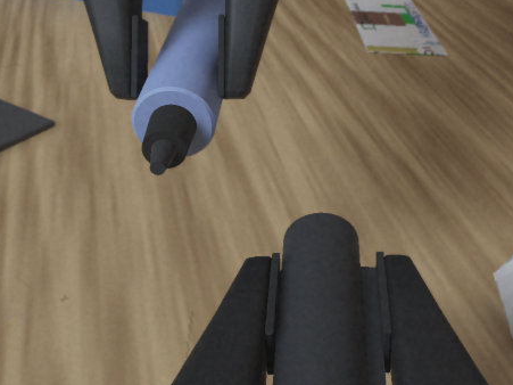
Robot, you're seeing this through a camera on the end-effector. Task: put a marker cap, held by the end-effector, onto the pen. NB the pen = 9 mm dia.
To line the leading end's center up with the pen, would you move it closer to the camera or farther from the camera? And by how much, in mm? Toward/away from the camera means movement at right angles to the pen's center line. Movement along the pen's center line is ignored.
4.9 mm closer
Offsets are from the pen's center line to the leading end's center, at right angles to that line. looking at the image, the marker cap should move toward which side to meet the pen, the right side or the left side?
the left side
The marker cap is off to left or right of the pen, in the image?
Right
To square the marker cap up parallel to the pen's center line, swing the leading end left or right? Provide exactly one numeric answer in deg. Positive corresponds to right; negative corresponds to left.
0
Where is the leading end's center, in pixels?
(321, 241)
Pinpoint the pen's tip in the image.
(157, 168)
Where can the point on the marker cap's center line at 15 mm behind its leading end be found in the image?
(320, 306)
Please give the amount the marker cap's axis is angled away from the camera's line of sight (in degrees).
41
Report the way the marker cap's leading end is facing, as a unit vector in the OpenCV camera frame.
[-0.02, -0.47, 0.88]
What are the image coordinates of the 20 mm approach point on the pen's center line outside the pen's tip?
(130, 246)
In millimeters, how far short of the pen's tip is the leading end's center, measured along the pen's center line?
7.1 mm
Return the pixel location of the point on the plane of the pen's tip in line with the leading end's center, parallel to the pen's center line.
(321, 215)
